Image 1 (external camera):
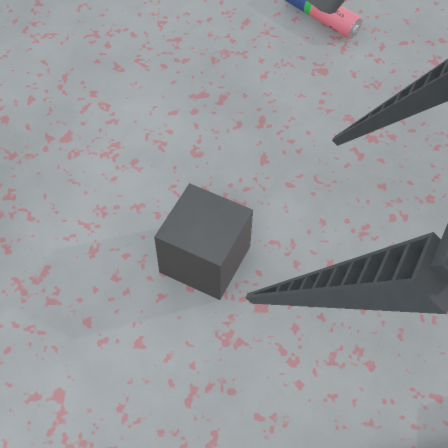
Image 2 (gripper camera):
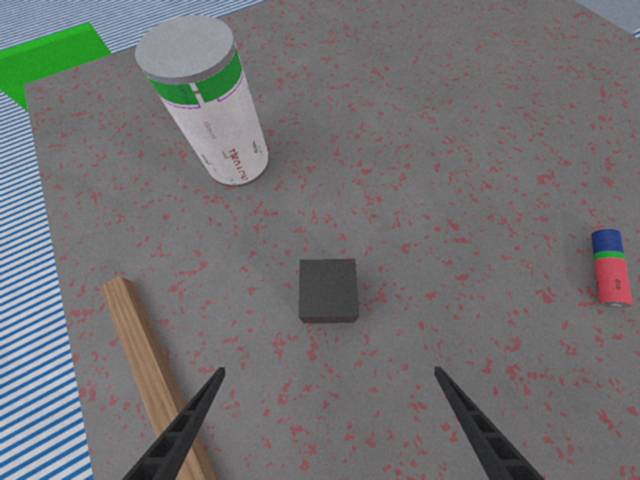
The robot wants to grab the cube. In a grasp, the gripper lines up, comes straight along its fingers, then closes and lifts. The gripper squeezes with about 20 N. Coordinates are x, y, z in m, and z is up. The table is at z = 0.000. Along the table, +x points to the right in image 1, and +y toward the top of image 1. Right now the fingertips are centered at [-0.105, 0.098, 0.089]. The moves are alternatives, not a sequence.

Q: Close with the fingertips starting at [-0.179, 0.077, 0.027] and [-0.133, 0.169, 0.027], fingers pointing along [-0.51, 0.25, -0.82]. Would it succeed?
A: Yes.

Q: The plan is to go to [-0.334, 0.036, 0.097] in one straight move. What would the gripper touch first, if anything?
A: The can

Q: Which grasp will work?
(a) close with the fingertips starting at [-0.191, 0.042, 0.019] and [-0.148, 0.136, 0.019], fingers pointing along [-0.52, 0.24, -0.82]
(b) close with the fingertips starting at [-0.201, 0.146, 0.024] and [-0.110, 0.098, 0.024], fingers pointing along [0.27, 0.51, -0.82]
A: (b)
